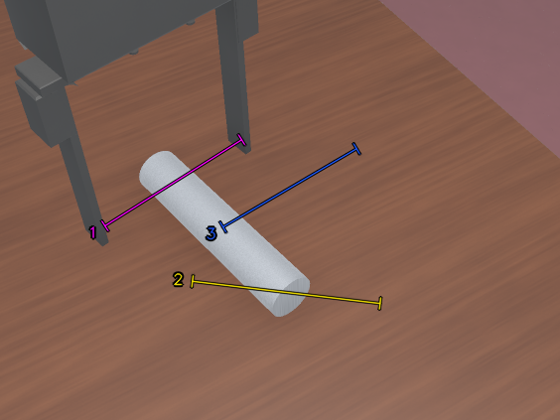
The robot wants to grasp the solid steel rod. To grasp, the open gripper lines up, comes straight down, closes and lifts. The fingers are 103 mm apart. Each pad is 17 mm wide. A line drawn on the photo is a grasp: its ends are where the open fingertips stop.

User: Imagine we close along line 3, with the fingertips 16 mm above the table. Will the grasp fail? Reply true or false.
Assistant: true
